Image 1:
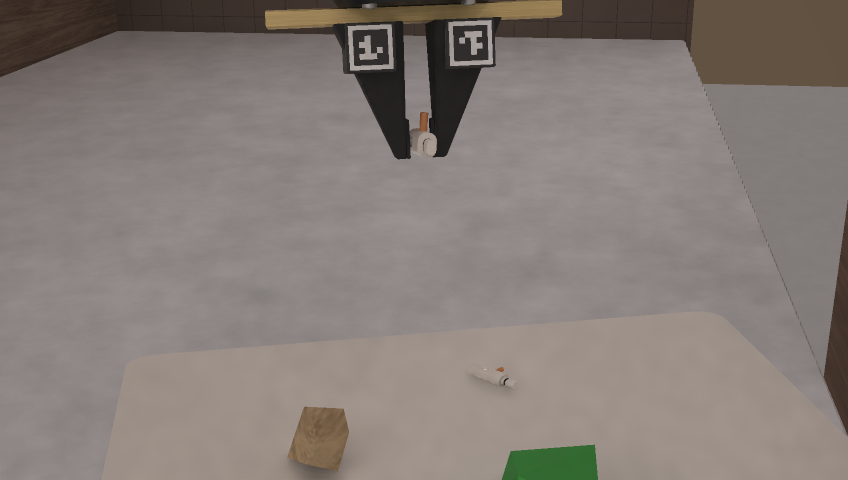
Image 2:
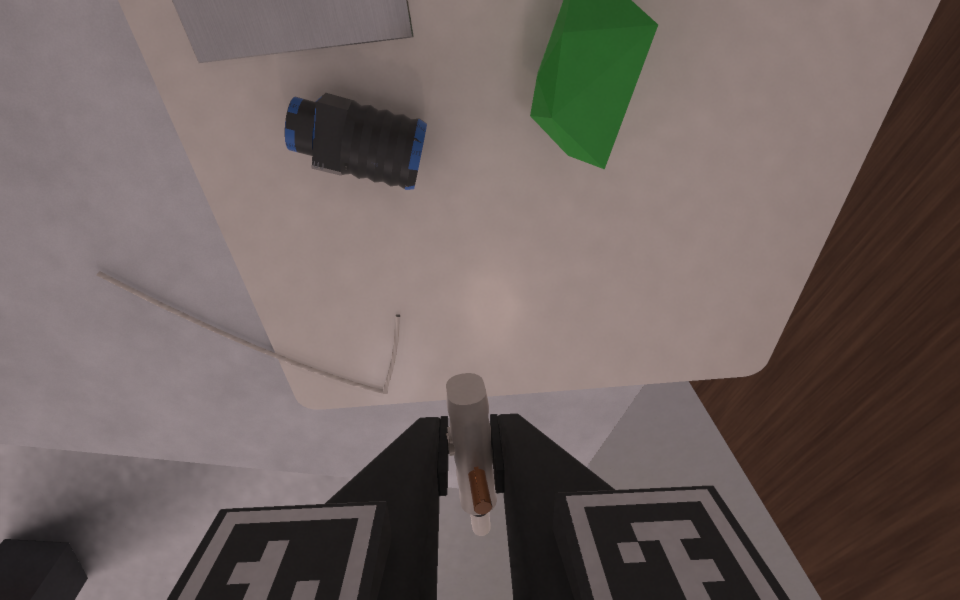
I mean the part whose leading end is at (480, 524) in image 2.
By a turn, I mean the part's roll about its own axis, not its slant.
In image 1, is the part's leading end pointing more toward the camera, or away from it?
Toward

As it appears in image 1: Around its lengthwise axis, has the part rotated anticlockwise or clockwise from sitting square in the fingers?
Clockwise
